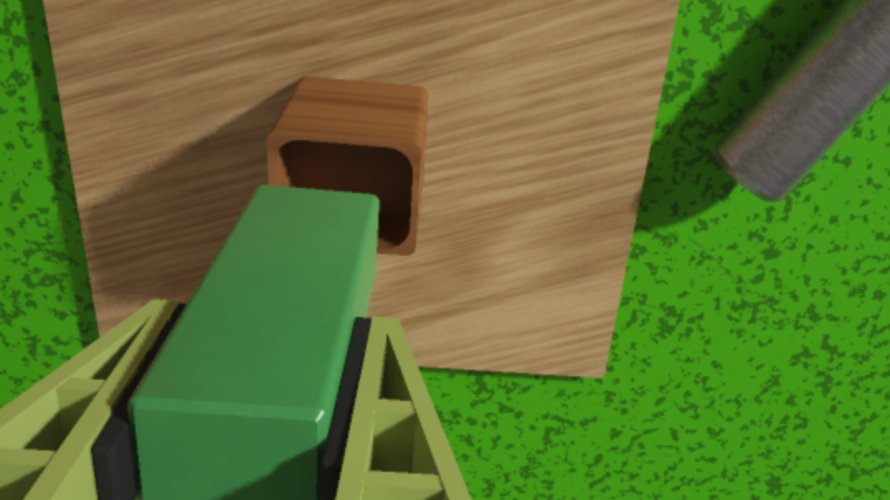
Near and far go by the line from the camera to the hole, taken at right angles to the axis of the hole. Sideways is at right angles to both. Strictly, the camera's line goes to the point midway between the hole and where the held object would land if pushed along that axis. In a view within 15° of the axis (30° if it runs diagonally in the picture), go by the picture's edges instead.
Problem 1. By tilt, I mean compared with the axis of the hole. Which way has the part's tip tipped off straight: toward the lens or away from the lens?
Away from the lens, by 3°.
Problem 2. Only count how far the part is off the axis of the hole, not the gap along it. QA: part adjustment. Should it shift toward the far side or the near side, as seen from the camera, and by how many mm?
Far side, 9.5 mm
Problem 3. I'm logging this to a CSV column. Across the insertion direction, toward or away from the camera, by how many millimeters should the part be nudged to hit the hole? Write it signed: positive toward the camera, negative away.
-9.5
